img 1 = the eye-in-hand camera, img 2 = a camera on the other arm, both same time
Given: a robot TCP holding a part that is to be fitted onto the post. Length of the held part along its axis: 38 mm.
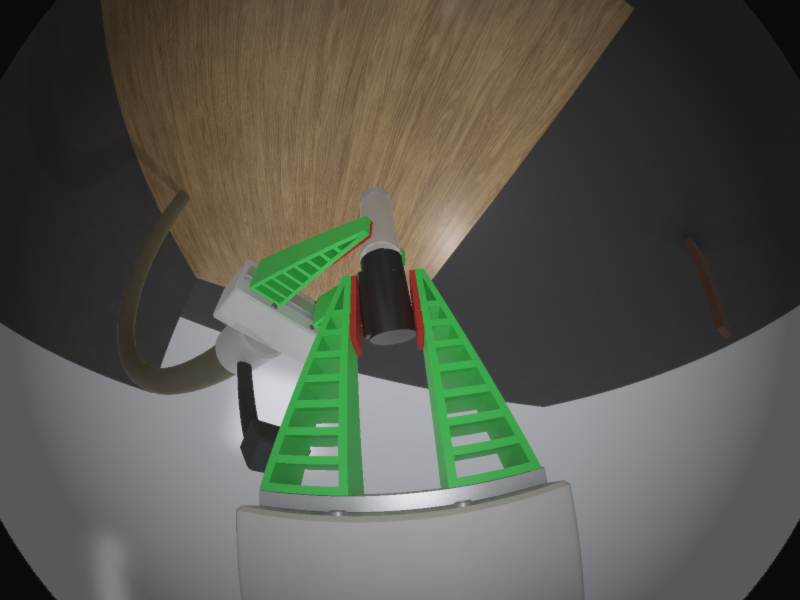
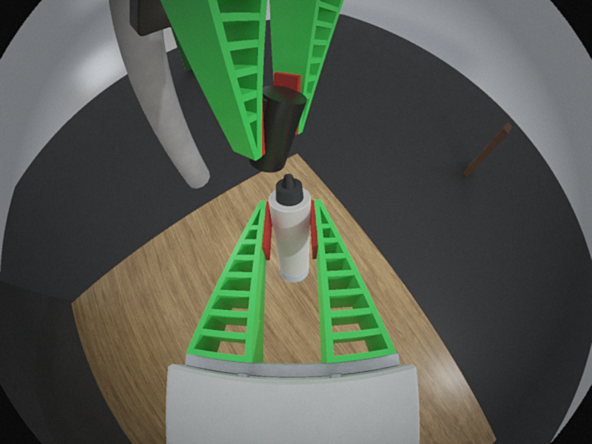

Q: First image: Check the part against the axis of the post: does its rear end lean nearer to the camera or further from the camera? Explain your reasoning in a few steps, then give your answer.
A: If it were straight, the part would be seen about 38° from end-on
It's seen about 58° from end-on
Its rear end leans 58 - 38 = 20° further from the camera, so its leading end points nearer to the camera
=> Further
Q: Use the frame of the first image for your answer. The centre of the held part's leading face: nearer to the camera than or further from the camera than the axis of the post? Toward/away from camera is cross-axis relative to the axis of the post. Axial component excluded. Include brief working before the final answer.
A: The first image: leading end at (381, 260), post at (382, 275)
The second image: leading end at (267, 160), post at (288, 176)
Let g be the gap along the axis, d the offset away from the first image's camera, and s the offset to the right in the first image
s ≈ -0.1 mm
In the first image it looks -7.2 mm out along the axis: 0.65 g + 0.76 d = -7.2
In the second image it looks 9.1 mm out along the axis: 0.84 g - 0.35 d + 0.41 s = 9.1
Solving: g = 5.1 mm, d = -13.8 mm
=> Nearer
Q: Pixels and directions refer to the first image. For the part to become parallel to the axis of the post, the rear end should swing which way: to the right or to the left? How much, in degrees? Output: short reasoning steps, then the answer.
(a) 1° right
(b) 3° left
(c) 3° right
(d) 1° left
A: Leading end at (381, 260)
30 mm back along its center line: (390, 319)
If it were straight, that would be at (385, 307)
The difference has a component of 3.7 px to the right
At about 2.46 px/mm, that's 3.7 / 2.46 = 1.5 mm
Its rear end leans asin(1.5 / 30) = 3° that way, so its leading end points to the left
=> b
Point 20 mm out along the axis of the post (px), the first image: (385, 303)
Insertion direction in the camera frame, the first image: [-0.11, -0.71, 0.69]
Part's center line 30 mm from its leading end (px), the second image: (280, 110)
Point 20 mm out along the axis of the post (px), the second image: (286, 139)
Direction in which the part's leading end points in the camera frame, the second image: [-0.27, 0.55, 0.79]
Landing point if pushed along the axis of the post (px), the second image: (268, 168)
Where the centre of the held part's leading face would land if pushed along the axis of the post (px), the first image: (380, 253)
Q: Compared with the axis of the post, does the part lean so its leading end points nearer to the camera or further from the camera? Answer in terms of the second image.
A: Further
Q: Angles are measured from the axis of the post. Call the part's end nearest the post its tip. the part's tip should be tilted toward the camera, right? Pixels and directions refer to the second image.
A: yes
